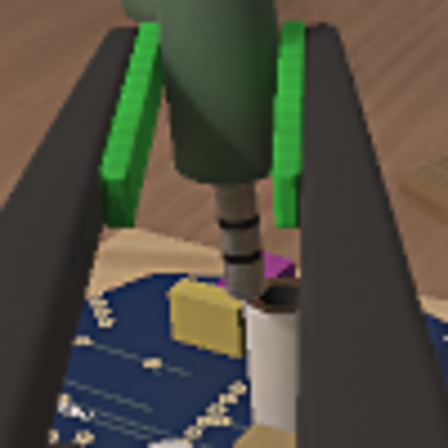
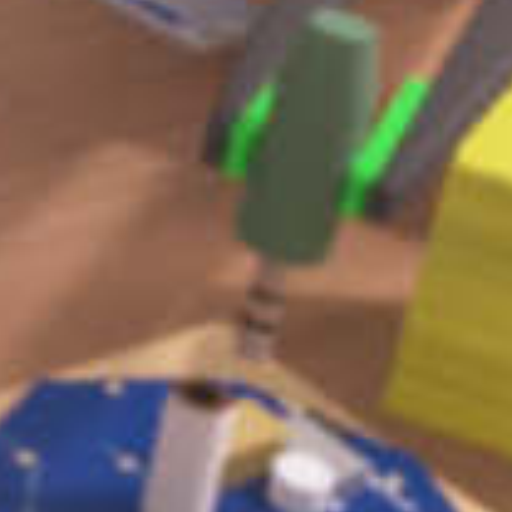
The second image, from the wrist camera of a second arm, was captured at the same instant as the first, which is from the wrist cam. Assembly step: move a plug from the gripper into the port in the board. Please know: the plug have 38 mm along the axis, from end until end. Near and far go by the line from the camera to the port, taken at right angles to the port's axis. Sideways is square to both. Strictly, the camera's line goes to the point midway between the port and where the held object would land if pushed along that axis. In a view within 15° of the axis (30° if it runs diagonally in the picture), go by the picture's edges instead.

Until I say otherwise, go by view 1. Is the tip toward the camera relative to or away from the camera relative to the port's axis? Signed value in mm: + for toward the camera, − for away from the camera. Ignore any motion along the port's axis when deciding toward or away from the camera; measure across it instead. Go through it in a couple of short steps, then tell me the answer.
View 1: tip at (247, 294), port at (281, 295)
View 2: tip at (248, 355), port at (202, 395)
Let g be the gap along the axis, d the offset away from view 1's camera, and s the offset to the right in view 1
s ≈ -3.0 mm
In view 1 it looks 0.2 mm out along the axis: 0.84 g + 0.54 d + 0.01 s = 0.2
In view 2 it looks 5.2 mm out along the axis: 0.84 g - 0.54 d + 0.06 s = 5.2
Solving: g = 3.3 mm, d = -4.8 mm
Final answer: 4.8
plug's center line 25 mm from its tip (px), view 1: (219, 42)
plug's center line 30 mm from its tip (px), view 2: (322, 100)
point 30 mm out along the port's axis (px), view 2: (263, 136)
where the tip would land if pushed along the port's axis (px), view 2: (241, 382)
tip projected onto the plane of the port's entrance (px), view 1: (249, 324)
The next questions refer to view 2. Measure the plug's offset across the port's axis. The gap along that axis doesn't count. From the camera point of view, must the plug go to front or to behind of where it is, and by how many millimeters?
To front, 4.4 mm
